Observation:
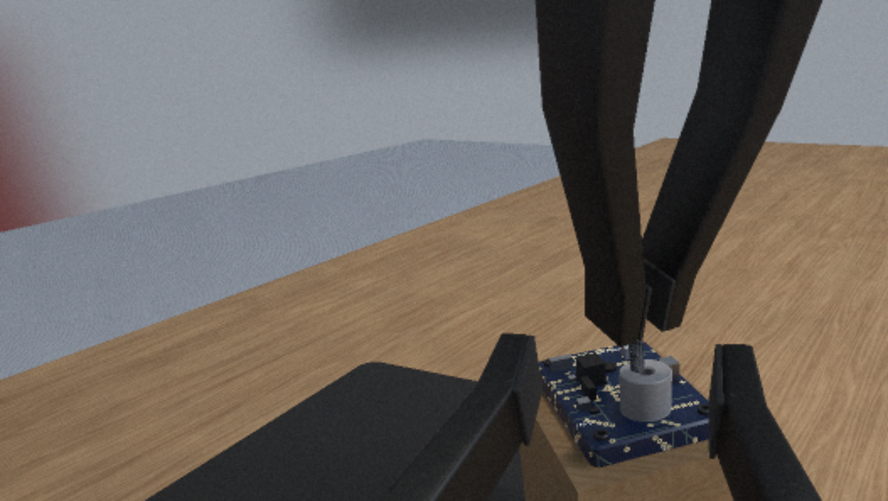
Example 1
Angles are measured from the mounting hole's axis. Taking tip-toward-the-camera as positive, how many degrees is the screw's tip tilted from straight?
-15 degrees
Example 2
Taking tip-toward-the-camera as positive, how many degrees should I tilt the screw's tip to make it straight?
15 degrees
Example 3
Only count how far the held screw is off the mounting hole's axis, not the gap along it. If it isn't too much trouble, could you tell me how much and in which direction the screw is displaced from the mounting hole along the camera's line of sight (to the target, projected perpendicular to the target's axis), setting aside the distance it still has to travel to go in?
4.5 mm toward the camera
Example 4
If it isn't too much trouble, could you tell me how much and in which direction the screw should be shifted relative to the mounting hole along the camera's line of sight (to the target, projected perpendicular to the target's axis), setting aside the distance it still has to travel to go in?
4.5 mm away from the camera
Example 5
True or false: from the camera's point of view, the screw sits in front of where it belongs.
True
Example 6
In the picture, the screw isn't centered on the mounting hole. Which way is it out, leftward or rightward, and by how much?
Leftward, 2.8 mm
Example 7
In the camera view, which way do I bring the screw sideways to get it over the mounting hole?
To the right
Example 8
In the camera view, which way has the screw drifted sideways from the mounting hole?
To the left
